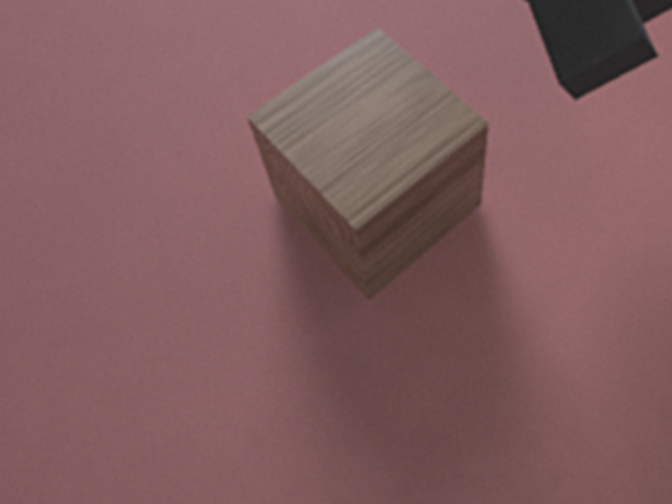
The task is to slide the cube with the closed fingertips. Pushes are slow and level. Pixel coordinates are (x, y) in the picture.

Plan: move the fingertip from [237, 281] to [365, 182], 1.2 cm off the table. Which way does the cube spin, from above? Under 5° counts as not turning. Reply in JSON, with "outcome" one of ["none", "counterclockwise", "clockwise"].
{"outcome": "none"}
